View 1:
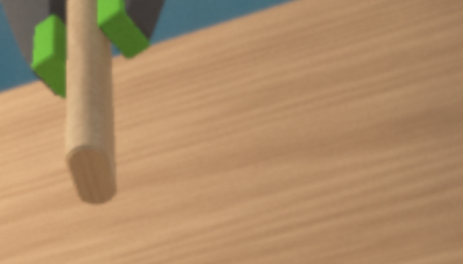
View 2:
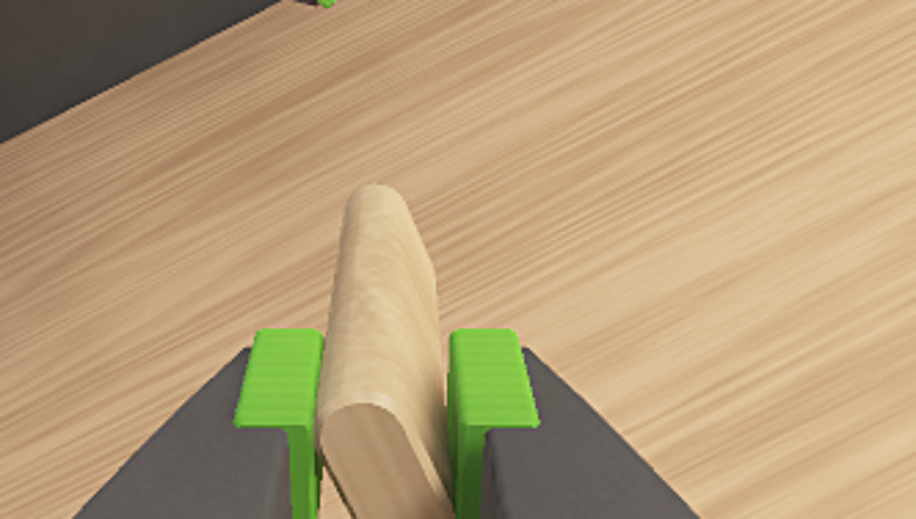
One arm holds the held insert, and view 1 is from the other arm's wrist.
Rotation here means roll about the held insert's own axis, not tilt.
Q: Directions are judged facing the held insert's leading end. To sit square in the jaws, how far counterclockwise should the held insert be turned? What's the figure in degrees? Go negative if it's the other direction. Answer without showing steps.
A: 23
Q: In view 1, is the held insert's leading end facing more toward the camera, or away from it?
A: Toward
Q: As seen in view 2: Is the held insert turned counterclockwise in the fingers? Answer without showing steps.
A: Yes
